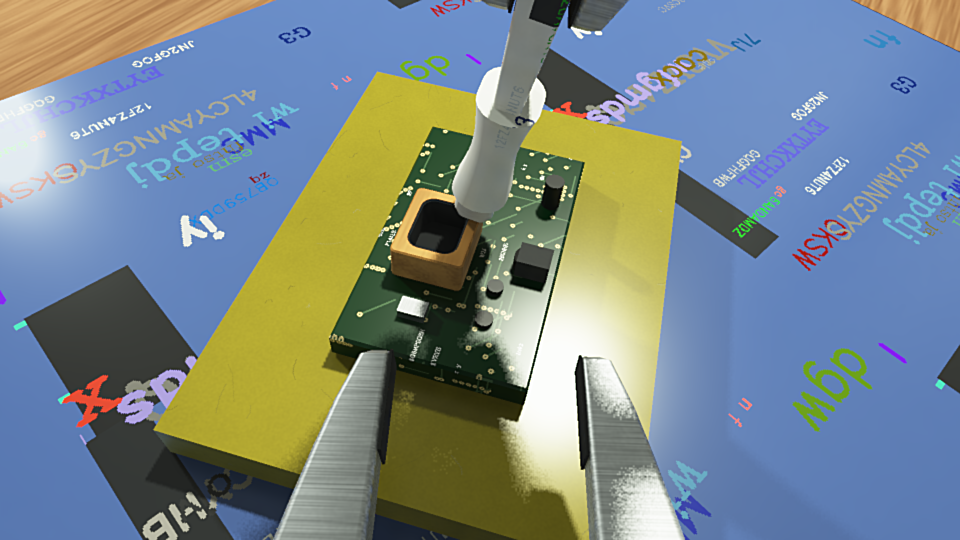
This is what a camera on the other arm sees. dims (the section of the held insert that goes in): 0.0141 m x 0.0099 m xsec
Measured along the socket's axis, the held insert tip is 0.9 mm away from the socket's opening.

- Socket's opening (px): (439, 225)
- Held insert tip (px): (475, 205)
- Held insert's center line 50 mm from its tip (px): (530, 40)
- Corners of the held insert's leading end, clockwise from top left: (467, 187), (493, 196), (484, 224), (457, 214)
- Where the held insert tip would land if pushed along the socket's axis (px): (475, 207)

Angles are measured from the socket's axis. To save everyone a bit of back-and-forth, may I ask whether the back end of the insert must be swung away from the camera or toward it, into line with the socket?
Away

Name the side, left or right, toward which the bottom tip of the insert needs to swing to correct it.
right

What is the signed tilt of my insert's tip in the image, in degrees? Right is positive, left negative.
-8°

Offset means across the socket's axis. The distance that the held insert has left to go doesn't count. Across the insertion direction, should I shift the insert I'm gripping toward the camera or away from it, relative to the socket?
I should shift it toward the camera.

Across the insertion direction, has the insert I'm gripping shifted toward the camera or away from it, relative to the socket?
It has shifted away from the camera.

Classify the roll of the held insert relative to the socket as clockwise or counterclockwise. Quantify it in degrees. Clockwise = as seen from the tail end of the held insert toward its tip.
Counterclockwise, 1°

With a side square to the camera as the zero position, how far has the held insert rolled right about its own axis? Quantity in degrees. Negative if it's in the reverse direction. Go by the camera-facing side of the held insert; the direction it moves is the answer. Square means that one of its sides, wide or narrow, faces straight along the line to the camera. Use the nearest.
-1
